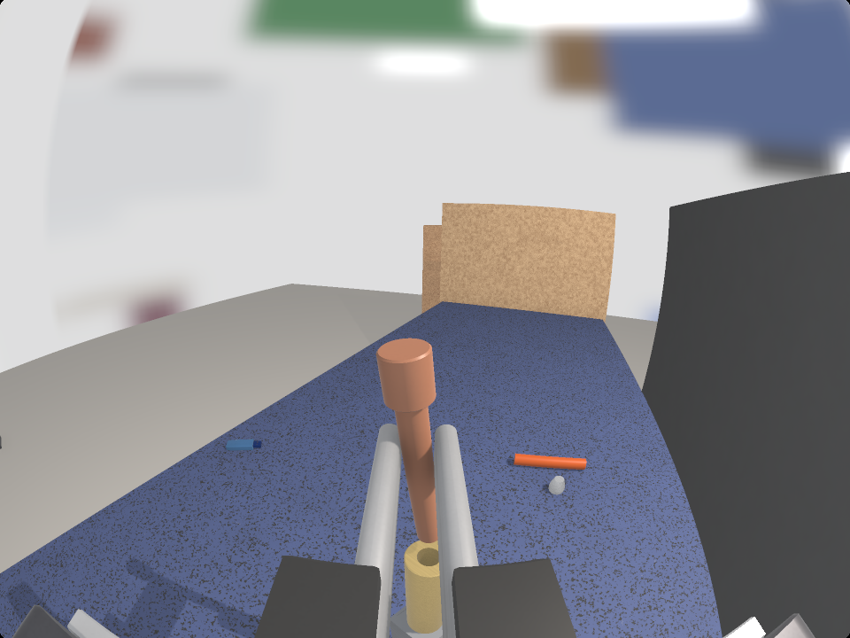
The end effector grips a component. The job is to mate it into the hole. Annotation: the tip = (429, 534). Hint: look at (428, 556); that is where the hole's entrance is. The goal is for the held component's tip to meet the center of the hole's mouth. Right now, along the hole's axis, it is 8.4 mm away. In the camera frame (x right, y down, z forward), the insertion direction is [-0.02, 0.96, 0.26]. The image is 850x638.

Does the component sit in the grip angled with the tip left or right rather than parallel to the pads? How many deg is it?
Right, 6°
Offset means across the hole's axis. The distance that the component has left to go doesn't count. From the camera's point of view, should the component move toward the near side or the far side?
Toward the near side.
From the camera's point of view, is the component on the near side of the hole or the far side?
The far side.
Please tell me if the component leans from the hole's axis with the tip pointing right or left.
Right
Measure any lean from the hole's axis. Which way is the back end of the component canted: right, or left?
It's canted left.
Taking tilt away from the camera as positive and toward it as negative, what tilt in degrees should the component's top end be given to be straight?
+4°
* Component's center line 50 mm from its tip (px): (415, 439)
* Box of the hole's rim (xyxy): [416, 547, 441, 566]
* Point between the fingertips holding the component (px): (417, 446)
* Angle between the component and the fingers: 86°
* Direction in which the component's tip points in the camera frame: [0.09, 0.94, 0.33]
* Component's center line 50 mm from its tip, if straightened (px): (434, 431)
